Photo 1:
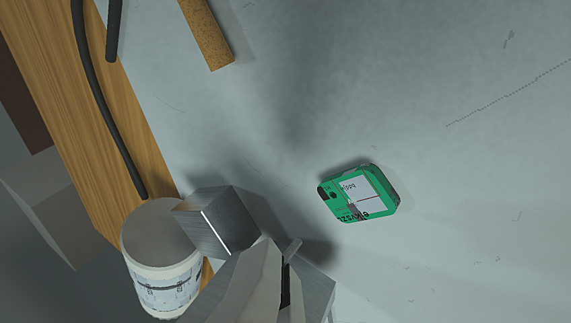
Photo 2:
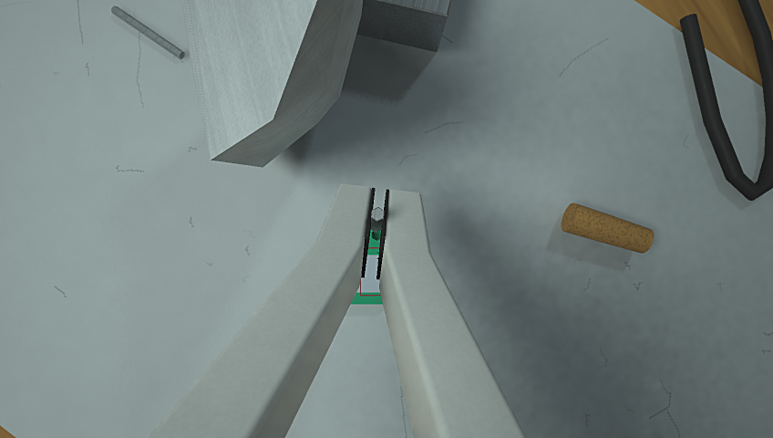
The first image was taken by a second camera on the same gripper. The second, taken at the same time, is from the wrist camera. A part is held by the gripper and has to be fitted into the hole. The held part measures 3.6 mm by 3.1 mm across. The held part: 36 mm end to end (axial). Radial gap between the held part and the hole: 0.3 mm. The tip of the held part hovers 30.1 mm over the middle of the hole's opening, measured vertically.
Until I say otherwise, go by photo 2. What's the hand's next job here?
Roll the part 7° counterclockwise, as seen from its rear end. Shift the part 0.6 mm right. Then push it straight in.
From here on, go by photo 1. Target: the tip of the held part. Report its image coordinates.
(299, 240)
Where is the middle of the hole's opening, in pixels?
(332, 195)
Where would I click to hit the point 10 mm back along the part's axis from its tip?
(285, 257)
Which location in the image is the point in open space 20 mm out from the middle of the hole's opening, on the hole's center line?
(311, 223)
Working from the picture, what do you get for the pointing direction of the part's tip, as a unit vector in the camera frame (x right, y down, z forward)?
[0.56, -0.54, 0.63]
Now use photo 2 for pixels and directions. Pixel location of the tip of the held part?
(376, 227)
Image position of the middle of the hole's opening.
(376, 235)
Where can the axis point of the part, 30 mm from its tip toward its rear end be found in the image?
(377, 216)
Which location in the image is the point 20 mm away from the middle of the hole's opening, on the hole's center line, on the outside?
(377, 230)
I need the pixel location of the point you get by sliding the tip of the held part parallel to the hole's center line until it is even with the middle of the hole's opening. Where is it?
(375, 234)
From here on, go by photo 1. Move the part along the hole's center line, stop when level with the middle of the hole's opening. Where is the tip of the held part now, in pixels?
(333, 196)
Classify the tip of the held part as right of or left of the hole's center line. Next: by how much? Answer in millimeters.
Right, 0.5 mm
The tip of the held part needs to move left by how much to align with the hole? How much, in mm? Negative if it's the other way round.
0.5
